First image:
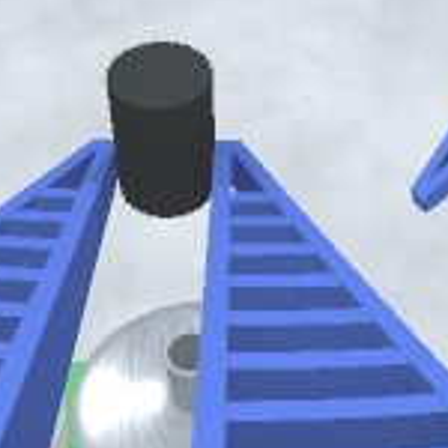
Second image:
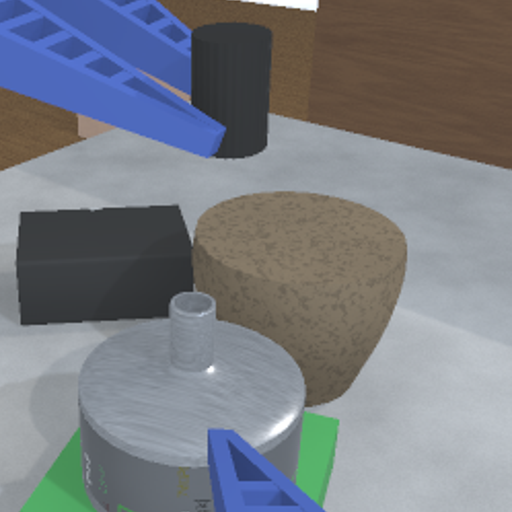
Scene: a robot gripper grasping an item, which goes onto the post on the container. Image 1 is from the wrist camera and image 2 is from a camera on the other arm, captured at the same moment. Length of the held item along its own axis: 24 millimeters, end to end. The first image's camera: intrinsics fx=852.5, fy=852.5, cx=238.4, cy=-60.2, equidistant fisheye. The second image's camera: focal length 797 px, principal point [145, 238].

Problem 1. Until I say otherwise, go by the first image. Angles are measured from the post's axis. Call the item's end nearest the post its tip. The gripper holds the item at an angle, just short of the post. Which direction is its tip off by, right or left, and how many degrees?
Left, 3.1 degrees
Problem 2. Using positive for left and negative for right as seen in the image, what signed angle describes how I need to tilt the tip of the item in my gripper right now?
-3.1°
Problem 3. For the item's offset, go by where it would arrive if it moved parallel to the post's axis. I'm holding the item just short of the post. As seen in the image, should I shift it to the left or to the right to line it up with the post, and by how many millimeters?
To the left, 1.1 mm
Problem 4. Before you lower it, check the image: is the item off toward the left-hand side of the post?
No
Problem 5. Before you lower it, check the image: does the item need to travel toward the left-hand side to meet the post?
Yes
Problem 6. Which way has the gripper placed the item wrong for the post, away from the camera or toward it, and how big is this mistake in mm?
Away from the camera, 7.4 mm.
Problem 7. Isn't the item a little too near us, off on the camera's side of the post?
No
